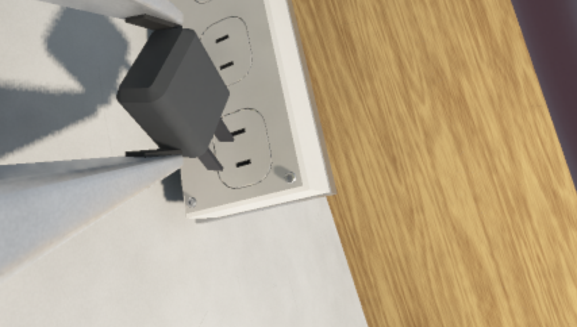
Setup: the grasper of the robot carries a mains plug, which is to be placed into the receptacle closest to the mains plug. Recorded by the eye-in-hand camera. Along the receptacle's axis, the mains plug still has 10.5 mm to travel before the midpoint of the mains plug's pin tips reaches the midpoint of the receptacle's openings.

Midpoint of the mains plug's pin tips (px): (221, 154)
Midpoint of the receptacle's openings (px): (240, 147)
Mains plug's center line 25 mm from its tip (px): (191, 112)
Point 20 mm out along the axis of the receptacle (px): (212, 140)
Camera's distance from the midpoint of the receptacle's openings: 15.8 cm
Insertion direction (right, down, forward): [0.49, 0.18, 0.85]
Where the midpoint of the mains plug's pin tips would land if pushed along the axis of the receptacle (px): (236, 157)

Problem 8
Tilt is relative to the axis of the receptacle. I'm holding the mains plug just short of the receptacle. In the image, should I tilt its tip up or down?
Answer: Up

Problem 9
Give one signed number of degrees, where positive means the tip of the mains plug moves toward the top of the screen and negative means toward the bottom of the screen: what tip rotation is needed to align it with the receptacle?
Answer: 27

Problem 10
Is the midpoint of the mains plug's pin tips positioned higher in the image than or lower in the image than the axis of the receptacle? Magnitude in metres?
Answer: 0.0043 m lower

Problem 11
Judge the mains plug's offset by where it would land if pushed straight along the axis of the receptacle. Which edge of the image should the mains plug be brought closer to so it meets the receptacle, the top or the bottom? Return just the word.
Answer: top

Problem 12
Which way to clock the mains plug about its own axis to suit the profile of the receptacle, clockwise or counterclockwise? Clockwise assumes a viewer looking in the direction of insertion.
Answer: Counterclockwise
